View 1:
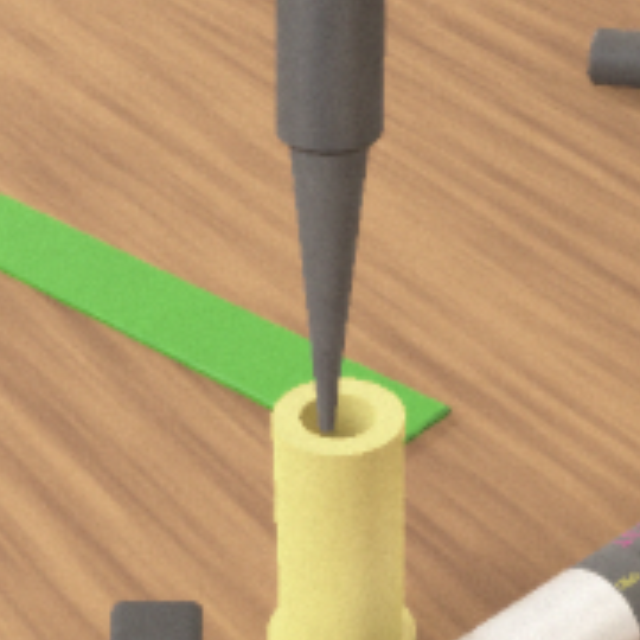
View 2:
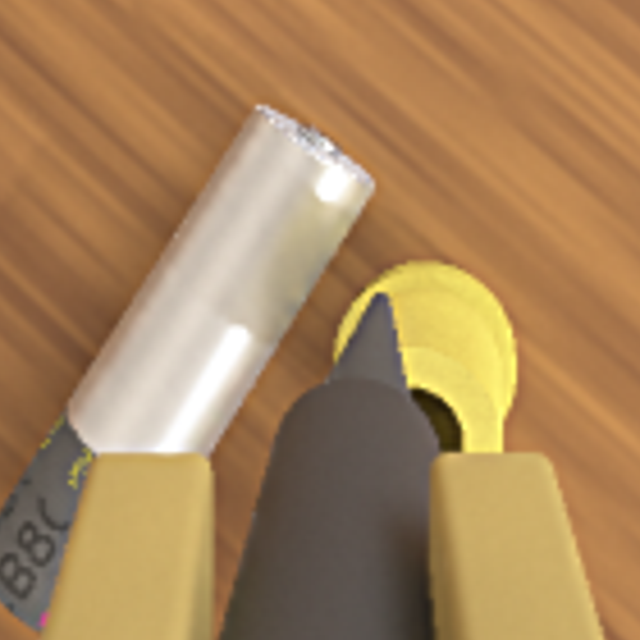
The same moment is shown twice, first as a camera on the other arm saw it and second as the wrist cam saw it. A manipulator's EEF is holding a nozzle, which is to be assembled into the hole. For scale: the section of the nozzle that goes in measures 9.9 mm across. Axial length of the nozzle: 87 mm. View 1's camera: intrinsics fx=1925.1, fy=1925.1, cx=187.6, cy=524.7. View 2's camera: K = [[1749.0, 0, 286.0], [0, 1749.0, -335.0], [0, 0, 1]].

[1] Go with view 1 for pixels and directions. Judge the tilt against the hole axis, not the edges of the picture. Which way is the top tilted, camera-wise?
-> Away from the camera.

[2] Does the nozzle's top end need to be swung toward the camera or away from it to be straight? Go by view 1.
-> The top end needs to be swung toward the camera.

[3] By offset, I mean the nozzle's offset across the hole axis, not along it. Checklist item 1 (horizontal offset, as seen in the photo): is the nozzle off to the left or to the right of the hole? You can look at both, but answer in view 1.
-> Left

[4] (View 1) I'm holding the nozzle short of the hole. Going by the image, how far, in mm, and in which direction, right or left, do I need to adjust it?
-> 2 mm, right

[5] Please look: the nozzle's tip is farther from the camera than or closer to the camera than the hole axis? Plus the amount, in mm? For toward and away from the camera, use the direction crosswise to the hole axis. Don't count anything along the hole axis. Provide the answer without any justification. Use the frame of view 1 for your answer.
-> closer, 15 mm

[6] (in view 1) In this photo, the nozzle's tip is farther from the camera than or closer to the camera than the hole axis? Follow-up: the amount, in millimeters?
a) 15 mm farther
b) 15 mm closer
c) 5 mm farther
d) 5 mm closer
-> b

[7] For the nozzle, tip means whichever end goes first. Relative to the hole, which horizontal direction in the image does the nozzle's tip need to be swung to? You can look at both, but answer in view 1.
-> Right
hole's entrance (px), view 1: (338, 415)
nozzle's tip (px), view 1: (326, 428)
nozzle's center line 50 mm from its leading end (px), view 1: (330, 58)
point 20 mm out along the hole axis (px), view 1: (336, 295)
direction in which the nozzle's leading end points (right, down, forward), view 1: [0.03, 0.86, 0.51]
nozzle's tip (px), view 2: (380, 301)
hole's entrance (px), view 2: (410, 443)
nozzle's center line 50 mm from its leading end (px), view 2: (348, 516)
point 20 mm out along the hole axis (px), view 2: (401, 495)
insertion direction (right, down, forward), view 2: [0.11, 0.20, 0.97]
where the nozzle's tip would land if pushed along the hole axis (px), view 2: (385, 288)
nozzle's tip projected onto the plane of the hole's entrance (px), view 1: (327, 480)

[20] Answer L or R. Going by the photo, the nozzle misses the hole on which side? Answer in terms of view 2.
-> L

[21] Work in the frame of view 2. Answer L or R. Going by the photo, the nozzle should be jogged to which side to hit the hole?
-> R
